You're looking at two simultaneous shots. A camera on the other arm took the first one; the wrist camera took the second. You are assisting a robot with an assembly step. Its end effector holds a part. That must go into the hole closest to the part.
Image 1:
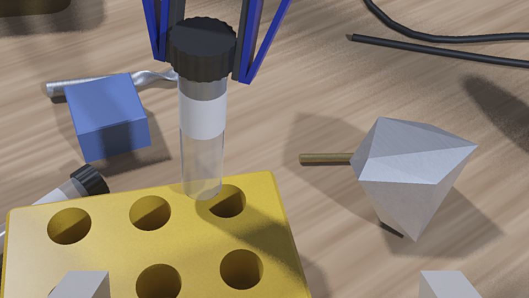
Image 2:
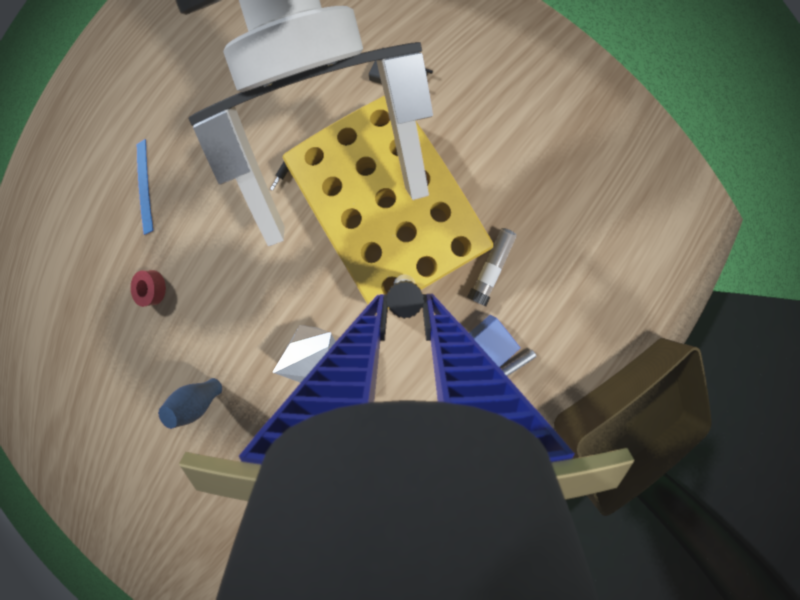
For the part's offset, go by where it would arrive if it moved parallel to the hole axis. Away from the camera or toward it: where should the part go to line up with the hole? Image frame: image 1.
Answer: Toward it

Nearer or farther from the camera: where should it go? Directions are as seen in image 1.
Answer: nearer

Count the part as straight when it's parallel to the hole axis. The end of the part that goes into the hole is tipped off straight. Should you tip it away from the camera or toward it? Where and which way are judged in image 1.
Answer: away

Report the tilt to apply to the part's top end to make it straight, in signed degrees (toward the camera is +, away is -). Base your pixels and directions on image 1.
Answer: +3°

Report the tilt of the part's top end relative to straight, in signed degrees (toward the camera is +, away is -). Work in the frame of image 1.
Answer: -3°

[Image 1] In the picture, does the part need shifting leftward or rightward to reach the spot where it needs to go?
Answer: It needs shifting rightward.

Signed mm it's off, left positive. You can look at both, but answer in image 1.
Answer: 9.9 mm
